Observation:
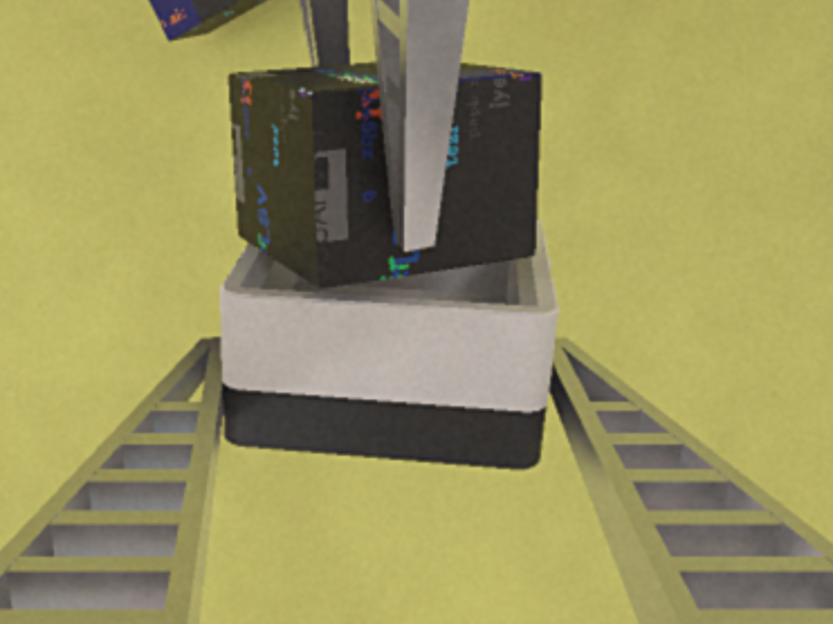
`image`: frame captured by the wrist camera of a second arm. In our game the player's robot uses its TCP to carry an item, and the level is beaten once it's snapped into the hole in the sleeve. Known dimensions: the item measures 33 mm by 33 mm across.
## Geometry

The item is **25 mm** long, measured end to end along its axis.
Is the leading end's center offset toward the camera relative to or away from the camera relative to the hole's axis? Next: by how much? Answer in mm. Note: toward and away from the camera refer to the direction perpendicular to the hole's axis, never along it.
Toward, 5 mm

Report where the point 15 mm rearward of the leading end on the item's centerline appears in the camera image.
(376, 145)

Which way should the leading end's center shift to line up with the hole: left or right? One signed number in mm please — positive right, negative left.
3

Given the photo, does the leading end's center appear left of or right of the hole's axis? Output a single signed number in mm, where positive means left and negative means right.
3

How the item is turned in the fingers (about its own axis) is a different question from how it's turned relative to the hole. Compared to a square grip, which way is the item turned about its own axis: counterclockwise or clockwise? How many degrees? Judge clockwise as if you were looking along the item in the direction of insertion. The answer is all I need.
Counterclockwise, 9.2°

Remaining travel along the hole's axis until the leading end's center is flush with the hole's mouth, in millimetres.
2 mm

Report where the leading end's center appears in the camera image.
(378, 246)

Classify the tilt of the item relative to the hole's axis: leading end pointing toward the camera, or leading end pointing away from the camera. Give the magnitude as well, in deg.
Toward, 4.2°

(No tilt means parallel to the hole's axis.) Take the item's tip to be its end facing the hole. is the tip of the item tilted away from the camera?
no

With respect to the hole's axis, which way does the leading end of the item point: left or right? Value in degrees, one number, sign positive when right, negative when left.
3.3

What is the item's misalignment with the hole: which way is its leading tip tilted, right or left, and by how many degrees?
Right, 3.3 degrees

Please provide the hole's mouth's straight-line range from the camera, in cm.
16.3 cm

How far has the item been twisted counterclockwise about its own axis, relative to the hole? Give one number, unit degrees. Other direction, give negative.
30.3

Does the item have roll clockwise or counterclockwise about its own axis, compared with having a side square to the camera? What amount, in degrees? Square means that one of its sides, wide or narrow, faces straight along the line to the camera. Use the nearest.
Counterclockwise, 25.4°

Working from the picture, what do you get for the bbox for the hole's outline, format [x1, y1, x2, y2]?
[255, 209, 522, 300]

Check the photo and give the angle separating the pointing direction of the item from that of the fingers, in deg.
15.2°

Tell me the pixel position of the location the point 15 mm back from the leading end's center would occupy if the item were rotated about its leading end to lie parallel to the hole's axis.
(382, 146)

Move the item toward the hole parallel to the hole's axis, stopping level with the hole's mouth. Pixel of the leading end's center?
(377, 258)

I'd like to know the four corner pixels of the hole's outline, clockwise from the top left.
(296, 209), (513, 220), (522, 300), (255, 283)

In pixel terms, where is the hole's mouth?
(396, 249)
